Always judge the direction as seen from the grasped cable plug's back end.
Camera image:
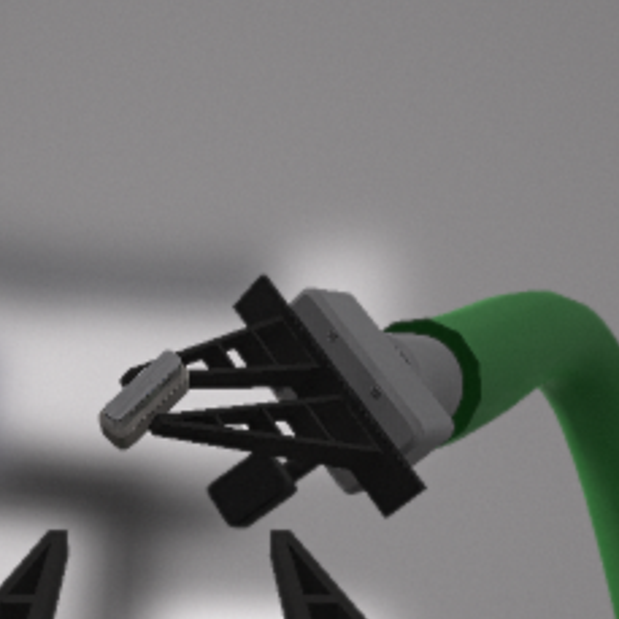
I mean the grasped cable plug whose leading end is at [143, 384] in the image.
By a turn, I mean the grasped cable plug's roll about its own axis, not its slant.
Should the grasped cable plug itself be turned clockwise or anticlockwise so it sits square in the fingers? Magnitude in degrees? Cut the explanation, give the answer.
16.3 degrees anticlockwise
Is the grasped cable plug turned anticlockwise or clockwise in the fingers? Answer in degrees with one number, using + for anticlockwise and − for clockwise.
-16.3
